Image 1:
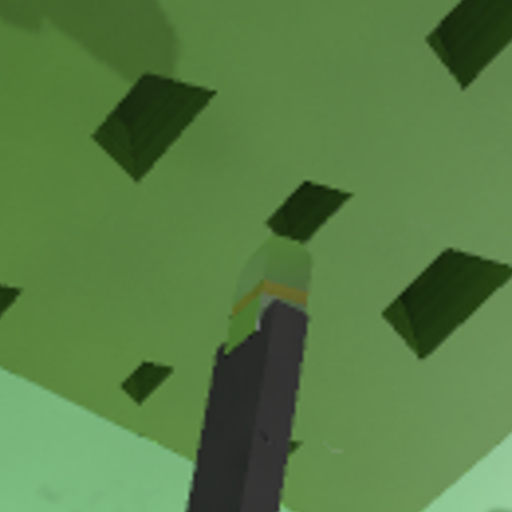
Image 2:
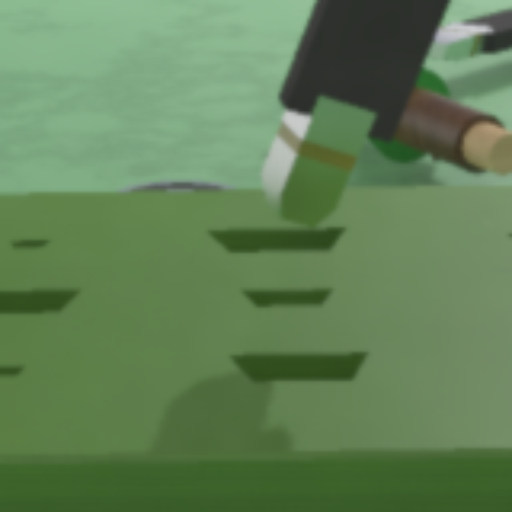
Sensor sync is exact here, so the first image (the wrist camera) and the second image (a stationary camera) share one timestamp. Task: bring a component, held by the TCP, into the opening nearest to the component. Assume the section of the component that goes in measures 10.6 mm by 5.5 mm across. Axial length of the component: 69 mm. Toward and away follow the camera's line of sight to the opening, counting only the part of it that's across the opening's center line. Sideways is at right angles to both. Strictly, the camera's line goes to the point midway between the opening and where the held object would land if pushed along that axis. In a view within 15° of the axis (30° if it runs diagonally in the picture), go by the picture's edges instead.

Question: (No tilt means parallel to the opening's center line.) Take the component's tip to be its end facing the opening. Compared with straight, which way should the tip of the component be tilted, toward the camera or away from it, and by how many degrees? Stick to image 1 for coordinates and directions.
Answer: Away from the camera, 10°

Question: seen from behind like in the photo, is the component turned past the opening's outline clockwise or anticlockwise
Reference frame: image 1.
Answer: anticlockwise

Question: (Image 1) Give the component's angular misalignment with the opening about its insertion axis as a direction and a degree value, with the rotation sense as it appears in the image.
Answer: anticlockwise 8 deg

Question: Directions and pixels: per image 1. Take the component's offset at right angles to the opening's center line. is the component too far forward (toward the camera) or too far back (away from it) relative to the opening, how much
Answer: too far forward, 6 mm

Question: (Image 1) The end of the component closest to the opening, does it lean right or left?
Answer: It leans right.

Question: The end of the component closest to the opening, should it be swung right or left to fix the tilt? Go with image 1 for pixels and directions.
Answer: It should be swung left.

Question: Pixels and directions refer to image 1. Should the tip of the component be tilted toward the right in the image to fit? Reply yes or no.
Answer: no

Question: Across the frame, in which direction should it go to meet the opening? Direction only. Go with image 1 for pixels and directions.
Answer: right

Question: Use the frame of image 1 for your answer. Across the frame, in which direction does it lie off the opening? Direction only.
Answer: left

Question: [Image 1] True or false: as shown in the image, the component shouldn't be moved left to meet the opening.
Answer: True
